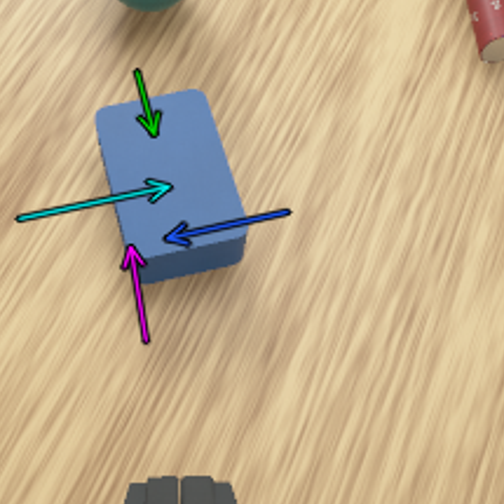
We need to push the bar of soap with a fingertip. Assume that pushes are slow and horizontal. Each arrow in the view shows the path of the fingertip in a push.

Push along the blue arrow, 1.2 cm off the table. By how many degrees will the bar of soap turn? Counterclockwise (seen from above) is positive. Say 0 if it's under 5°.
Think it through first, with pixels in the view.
The push goes from [287, 211] to [167, 238].
In the view, it goes mostly left.
The center of mass is at [169, 185].
The push's line passes below the center of mass.
Pushing left, below the center of mass, turns it clockwise.
Answer: -44
